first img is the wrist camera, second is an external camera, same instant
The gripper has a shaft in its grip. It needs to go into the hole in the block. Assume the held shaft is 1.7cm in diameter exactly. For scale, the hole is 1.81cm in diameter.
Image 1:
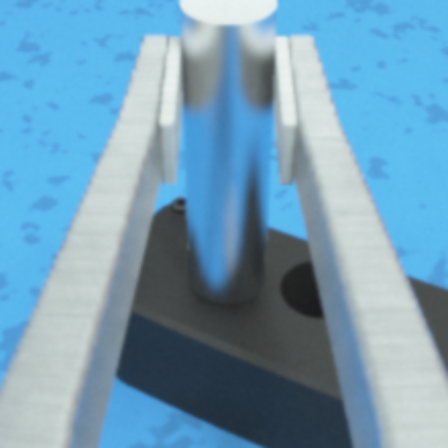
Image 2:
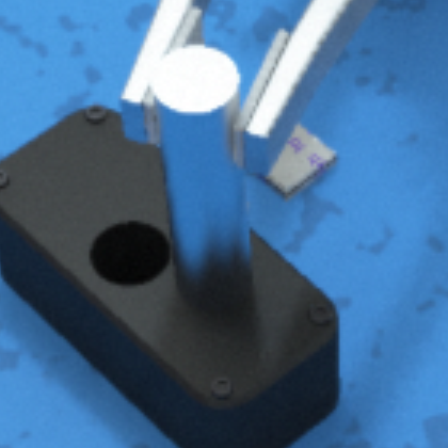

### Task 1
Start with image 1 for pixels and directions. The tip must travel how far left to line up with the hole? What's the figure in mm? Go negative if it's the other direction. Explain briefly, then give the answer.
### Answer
Tip at [227, 275], hole at [320, 288]
Gap along the axis ≈ 2.2 mm
Pushed straight in, it lands at [227, 282]
Its miss has a component of 93.9 px left
Scale that way ≈ 4.5 px/mm
Offset = 93.9 / 4.5 = 20.9 mm
So: -20.9
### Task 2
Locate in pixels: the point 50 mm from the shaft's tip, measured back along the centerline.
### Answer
[228, 84]
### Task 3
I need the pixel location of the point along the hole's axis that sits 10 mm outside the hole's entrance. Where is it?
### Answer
[324, 256]
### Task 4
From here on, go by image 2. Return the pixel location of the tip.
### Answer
[214, 279]
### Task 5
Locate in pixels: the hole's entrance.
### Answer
[130, 253]
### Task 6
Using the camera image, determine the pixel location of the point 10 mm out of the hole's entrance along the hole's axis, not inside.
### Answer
[126, 226]
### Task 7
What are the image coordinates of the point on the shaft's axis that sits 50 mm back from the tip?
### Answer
[200, 134]
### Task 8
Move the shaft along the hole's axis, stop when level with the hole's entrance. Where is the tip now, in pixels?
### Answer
[214, 284]
